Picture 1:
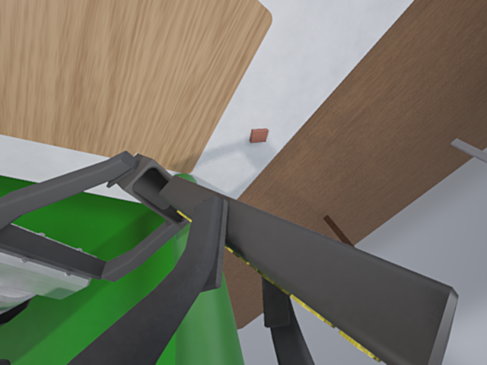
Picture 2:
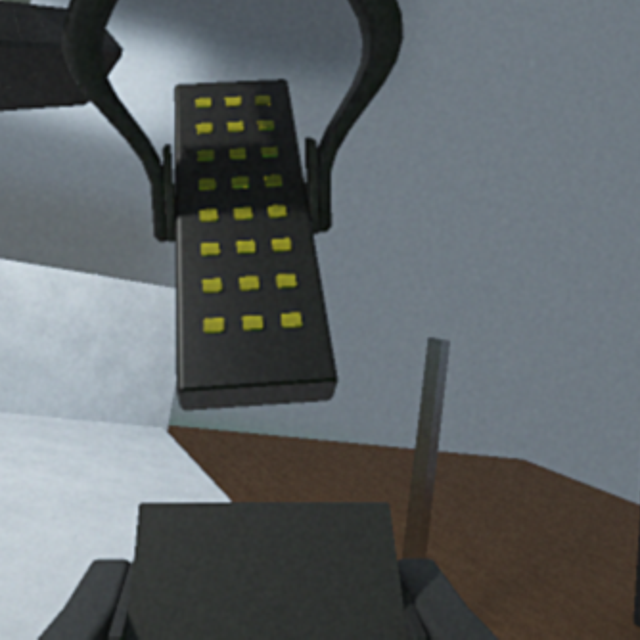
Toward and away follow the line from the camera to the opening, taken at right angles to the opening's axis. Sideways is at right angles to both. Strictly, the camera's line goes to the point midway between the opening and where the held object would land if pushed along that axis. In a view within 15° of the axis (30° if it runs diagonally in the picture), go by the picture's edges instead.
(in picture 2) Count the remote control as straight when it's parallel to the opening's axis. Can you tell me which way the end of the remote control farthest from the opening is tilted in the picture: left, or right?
Left
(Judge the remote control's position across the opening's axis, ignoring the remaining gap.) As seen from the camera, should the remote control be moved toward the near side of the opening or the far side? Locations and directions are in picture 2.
near
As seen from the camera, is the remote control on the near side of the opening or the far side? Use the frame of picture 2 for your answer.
far
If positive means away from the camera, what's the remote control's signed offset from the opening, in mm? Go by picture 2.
+3.7 mm
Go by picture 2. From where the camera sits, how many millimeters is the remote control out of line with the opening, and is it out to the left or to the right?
0.7 mm, to the left
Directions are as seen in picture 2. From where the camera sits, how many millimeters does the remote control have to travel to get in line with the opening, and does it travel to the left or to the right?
0.7 mm, to the right
